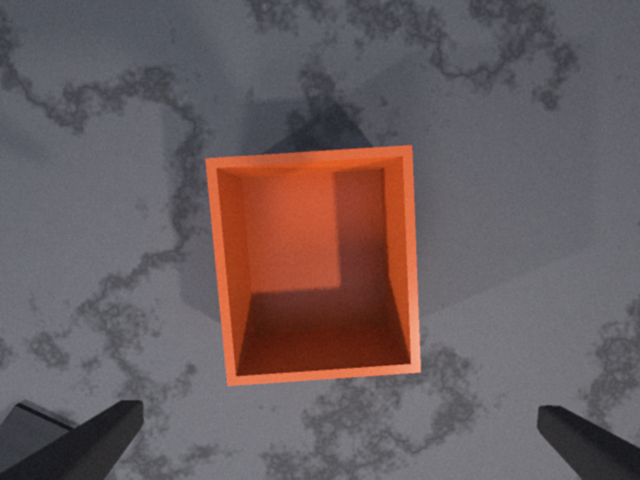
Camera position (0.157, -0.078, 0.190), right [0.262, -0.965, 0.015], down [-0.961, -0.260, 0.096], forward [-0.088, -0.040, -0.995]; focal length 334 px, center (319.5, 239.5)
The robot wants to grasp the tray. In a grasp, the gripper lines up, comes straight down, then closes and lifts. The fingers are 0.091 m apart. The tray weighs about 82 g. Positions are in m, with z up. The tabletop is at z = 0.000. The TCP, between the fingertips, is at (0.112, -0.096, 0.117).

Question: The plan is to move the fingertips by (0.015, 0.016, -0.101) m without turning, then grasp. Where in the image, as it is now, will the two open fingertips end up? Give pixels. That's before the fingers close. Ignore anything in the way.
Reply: (217, 261) and (390, 265)

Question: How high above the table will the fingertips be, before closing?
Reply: 0.016 m

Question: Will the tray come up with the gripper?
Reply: No

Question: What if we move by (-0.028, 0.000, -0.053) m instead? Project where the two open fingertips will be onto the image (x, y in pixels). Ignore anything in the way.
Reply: (196, 395) and (426, 398)

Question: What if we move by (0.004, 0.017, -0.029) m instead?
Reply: (138, 331) and (428, 335)
